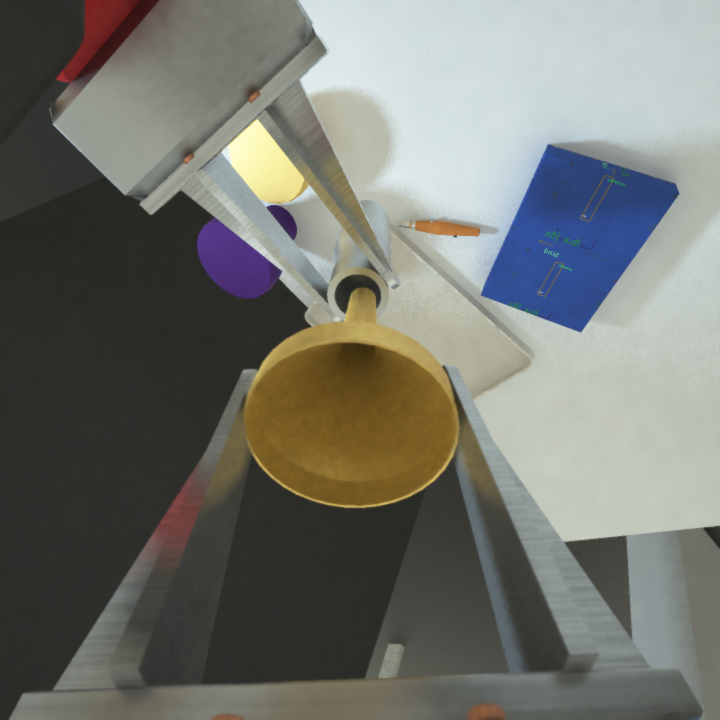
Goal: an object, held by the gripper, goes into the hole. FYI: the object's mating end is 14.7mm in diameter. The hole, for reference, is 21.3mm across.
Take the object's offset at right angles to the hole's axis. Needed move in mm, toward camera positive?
1 mm

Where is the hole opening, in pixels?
(357, 296)

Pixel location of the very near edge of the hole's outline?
(360, 274)

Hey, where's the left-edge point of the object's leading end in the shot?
(350, 298)

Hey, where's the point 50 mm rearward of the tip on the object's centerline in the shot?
(357, 355)

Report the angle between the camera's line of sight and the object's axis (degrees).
23°

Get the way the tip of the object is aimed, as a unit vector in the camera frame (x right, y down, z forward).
[0.04, -0.52, 0.85]

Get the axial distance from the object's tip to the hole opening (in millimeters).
1 mm

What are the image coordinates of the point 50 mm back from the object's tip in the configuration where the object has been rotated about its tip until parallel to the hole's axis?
(358, 355)

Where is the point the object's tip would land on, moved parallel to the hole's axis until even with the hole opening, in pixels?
(362, 298)
